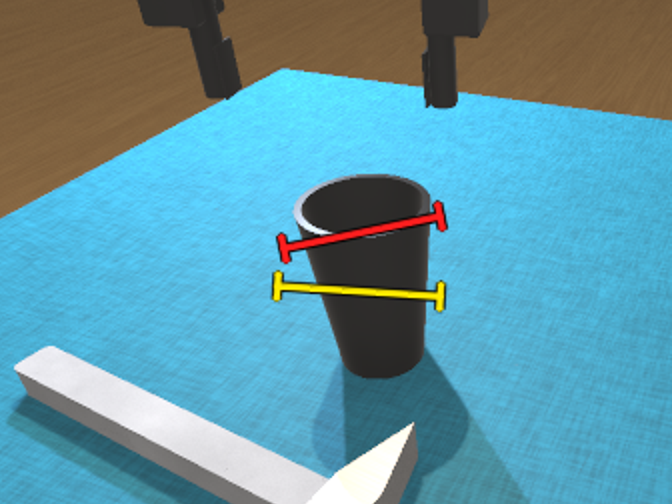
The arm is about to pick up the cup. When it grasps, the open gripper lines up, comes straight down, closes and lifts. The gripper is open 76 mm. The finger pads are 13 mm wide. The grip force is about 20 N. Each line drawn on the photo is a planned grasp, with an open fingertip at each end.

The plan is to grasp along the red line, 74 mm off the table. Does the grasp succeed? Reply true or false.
true
